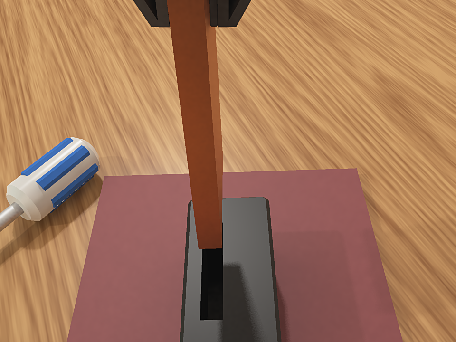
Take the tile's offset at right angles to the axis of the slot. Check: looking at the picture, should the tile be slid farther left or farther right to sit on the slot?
Farther left
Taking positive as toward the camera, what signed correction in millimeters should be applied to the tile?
+5 mm
